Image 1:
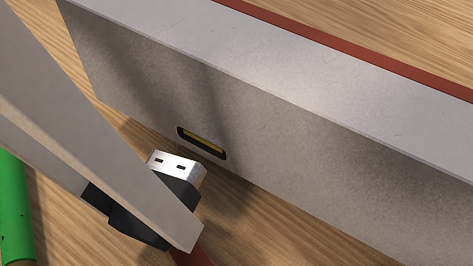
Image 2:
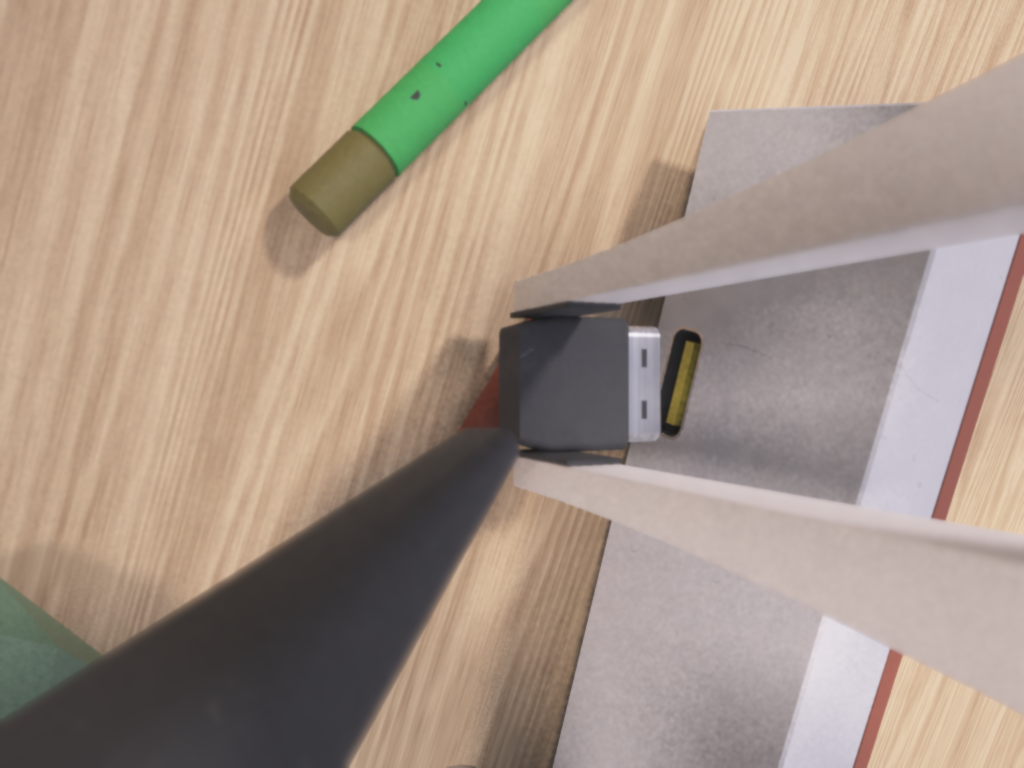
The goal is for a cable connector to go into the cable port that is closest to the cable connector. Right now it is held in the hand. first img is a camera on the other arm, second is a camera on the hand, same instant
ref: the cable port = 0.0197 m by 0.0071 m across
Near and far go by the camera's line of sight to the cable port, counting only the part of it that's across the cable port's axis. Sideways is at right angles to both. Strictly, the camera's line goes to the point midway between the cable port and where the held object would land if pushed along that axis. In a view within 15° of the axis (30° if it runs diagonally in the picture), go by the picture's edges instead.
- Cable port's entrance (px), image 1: (201, 143)
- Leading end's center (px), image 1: (179, 159)
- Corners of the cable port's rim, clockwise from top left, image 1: (175, 124), (225, 150), (226, 162), (178, 136)
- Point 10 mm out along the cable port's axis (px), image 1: (183, 165)
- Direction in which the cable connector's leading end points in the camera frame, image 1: [0.42, -0.82, 0.39]
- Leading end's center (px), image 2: (649, 383)
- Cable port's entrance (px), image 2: (677, 383)
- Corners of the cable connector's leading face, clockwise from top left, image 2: (638, 328), (661, 325), (661, 441), (638, 439)
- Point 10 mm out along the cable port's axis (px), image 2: (637, 378)
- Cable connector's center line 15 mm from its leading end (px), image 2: (572, 383)
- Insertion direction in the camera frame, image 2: [0.83, 0.07, 0.56]
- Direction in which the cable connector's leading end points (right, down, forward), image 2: [0.92, 0.00, 0.40]
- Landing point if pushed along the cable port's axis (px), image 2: (693, 388)
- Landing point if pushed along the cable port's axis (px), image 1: (199, 135)
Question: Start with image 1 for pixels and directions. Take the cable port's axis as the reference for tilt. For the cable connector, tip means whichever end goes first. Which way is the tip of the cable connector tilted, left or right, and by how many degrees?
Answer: Left, 10 degrees
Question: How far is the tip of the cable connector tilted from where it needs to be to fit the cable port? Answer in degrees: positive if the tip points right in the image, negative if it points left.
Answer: -10°
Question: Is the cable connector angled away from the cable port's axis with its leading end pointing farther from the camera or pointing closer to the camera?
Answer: Closer
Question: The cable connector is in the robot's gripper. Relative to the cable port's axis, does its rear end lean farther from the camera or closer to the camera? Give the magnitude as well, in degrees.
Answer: 5° farther
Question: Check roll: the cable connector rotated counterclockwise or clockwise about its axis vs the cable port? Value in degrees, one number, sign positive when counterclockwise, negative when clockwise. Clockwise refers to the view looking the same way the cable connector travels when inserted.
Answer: +14
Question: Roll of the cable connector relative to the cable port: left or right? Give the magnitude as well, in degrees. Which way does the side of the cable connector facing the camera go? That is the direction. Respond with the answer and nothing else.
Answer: 14° left
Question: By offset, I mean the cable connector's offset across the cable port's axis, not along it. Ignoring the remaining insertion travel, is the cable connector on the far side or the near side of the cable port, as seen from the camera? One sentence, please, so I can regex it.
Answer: It is on the near side.
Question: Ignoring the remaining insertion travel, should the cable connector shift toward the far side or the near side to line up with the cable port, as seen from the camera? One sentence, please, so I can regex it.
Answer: It should shift toward the far side.
